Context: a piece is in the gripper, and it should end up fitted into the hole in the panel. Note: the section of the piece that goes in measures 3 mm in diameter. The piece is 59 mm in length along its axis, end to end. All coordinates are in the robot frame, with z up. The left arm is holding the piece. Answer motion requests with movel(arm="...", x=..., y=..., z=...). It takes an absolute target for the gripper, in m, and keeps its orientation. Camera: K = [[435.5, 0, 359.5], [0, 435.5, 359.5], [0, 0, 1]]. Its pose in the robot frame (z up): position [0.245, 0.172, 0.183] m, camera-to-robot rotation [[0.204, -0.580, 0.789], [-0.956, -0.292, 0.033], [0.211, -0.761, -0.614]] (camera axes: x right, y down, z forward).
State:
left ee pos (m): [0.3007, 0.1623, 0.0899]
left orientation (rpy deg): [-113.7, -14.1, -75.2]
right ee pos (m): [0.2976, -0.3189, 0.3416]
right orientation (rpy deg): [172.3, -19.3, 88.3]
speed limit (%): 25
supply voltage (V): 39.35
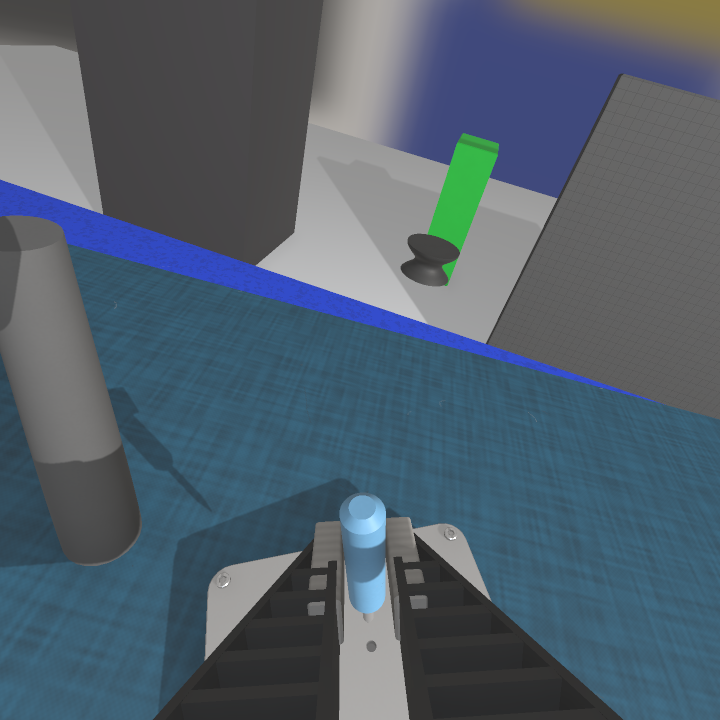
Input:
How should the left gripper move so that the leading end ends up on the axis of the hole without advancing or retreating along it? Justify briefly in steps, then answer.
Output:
Now at [0.3007, 0.1623, 0.0899]
Move by [0.0012, -0.0014, 0.0004]
x: 0.3007 + 0.0012 = 0.3019
y: 0.1623 - 0.0014 = 0.1609
z: 0.0899 + 0.0004 = 0.0903
Answer: movel(arm="left", x=0.3019, y=0.1609, z=0.0903)
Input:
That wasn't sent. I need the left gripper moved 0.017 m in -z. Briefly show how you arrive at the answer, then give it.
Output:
Now at [0.3007, 0.1623, 0.0899]
Move by [0.0000, 0.0000, -0.0170]
x: 0.3007 + 0.0000 = 0.3007
y: 0.1623 + 0.0000 = 0.1623
z: 0.0899 - 0.0170 = 0.0729
Answer: movel(arm="left", x=0.3007, y=0.1623, z=0.0729)
